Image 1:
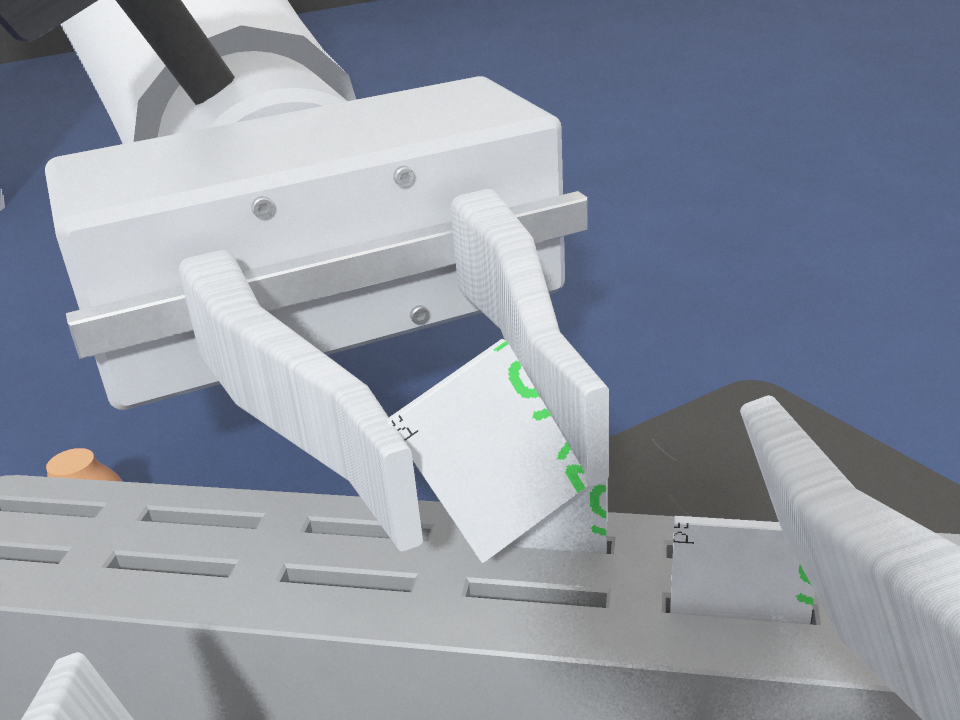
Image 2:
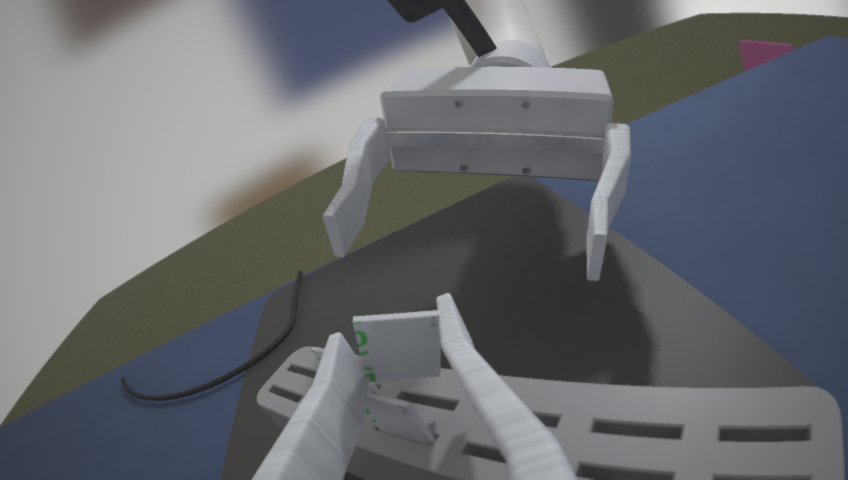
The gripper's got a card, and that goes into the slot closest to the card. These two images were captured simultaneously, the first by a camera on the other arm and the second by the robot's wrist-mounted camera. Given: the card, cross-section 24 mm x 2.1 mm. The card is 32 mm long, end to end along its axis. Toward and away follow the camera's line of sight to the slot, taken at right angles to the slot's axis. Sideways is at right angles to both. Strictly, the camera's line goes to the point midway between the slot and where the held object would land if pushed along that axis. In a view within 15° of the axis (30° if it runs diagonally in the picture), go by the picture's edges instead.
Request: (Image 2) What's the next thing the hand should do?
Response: Tilt the card's tail end 14° left and 22° away from the camera, pivoting on its leading end. Roll it 34° clockwise, as seen from its tail end. Shift the card 1.9 mm right and 1.1 mm away from the camera. Then push it straight in.
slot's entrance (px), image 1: (535, 592)
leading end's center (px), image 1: (535, 521)
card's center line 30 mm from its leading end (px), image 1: (452, 389)
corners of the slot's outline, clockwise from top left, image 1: (469, 579), (607, 590), (605, 605), (465, 594)
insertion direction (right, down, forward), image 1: [0.06, 0.86, 0.50]
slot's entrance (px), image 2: (425, 399)
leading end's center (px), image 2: (403, 377)
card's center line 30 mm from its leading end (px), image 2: (397, 320)
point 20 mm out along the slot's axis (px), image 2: (400, 362)
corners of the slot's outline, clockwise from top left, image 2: (400, 390), (458, 401), (452, 410), (395, 398)
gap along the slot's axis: 14.9 mm
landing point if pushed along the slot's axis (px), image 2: (421, 404)
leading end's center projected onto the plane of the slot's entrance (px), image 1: (538, 584)

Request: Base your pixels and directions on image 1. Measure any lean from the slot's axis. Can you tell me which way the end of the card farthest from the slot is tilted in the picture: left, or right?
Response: Left

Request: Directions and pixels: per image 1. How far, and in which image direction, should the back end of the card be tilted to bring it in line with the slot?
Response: 26° to the right
